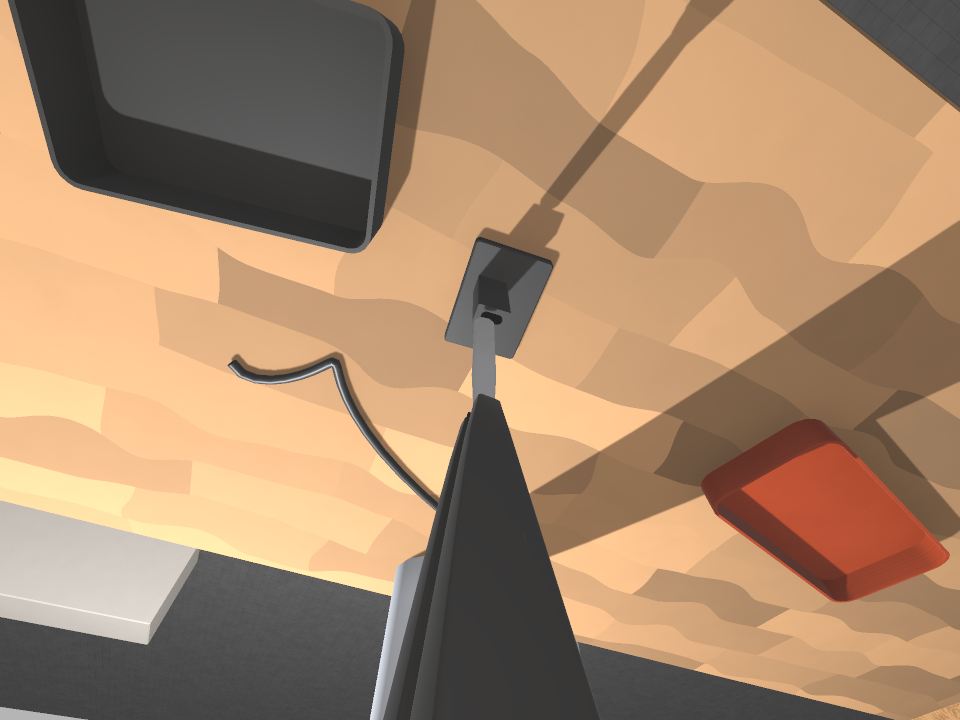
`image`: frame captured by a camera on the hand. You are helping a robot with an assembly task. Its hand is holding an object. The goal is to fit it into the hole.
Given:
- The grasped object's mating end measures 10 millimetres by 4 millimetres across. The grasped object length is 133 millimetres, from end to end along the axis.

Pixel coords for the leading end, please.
(484, 319)
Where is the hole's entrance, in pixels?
(491, 318)
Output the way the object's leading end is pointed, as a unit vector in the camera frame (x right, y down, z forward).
[0.01, -0.50, 0.86]
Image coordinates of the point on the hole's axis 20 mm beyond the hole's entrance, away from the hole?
(492, 337)
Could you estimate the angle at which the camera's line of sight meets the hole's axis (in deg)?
27.3 degrees
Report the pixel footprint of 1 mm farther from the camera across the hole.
1.7
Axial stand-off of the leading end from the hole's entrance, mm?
4.8 mm
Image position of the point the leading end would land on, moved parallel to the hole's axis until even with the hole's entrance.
(484, 315)
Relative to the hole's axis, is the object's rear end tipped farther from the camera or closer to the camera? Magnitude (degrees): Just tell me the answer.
closer, 2.7 degrees
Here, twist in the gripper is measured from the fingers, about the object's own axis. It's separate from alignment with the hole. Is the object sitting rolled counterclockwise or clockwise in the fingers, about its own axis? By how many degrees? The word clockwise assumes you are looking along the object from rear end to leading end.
counterclockwise, 13.9 degrees
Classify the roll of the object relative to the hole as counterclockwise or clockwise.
counterclockwise
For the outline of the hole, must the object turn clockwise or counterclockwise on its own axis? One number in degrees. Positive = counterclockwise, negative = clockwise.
-7.8
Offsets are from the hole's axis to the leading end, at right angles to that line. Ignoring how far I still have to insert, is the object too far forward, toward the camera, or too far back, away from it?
It's too far forward.
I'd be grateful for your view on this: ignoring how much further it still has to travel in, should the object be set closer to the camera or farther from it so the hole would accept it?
farther
